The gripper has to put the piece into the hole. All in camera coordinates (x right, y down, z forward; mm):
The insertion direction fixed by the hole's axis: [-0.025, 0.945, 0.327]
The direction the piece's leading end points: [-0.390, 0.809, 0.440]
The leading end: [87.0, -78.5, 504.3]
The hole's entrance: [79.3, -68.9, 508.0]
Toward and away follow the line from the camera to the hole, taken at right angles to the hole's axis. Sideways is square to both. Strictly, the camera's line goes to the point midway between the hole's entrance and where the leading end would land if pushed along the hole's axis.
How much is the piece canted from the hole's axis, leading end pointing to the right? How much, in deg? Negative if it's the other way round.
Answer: -23
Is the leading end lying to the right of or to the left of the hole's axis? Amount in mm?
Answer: 7 mm right
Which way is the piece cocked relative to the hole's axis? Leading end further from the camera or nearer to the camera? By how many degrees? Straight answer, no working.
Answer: 5° further
